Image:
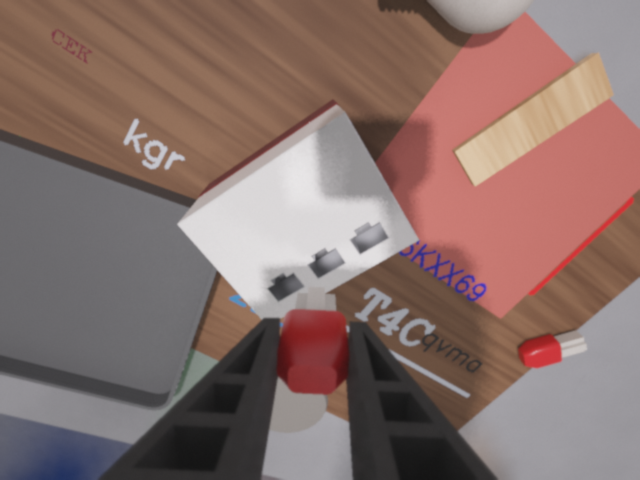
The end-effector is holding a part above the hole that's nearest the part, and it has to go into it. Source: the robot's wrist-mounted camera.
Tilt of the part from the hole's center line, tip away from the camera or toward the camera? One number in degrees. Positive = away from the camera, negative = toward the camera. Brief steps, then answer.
Tip at (315, 302)
30 mm back along its center line: (312, 361)
If it were straight, that would be at (320, 374)
The difference has a component of 13.0 px toward the camera
At about 3.24 px/mm, that's 13.0 / 3.24 = 4.0 mm
Its rear end leans asin(4.0 / 30) = 8° that way, so its tip points away from the camera
Final answer: 8
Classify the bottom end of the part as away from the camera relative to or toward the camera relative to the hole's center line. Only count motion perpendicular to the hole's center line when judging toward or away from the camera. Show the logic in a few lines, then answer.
Tip at (315, 302), hole at (326, 263)
Gap along the axis ≈ 28.3 mm
Pushed straight in, it lands at (313, 260)
Its miss has a component of 4.5 px toward the camera
Scale that way ≈ 2.3 px/mm
Offset = 4.5 / 2.3 = 2.0 mm
Final answer: Toward
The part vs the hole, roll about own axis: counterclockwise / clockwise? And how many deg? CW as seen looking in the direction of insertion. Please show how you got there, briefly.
Across its tip, its midline runs from (297, 301) to (334, 303)
Matched to the hole, that would run from (300, 311) to (331, 293)
So it's rolled about 35° clockwise
Final answer: Clockwise, 35°
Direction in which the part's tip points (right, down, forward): [0.01, -0.29, 0.96]
